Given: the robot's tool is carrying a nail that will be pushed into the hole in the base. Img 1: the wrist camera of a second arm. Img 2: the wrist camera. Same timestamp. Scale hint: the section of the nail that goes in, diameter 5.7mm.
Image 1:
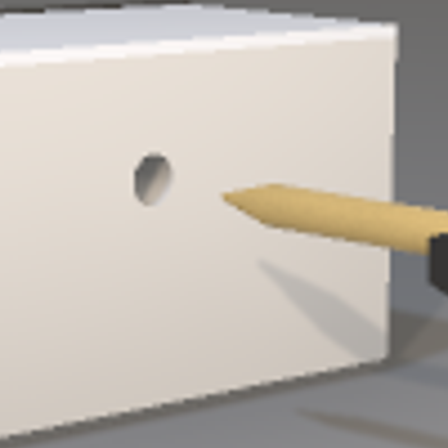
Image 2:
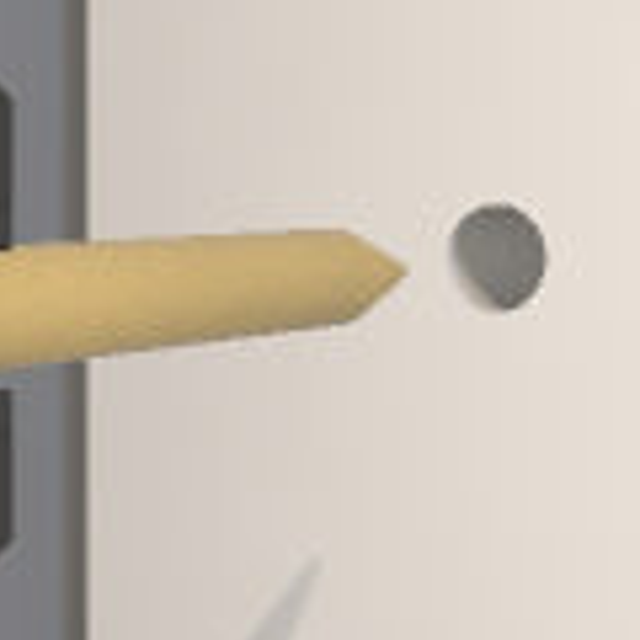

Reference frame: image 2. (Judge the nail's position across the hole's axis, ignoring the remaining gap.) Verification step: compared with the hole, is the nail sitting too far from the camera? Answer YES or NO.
YES

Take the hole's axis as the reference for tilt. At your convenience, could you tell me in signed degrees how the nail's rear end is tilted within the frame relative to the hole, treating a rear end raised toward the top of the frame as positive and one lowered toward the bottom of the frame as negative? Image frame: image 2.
-4°

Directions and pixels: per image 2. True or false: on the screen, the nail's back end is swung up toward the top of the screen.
False

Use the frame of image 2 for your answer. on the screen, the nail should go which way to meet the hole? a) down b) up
b

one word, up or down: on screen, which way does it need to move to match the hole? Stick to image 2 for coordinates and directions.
up

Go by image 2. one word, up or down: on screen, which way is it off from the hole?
down
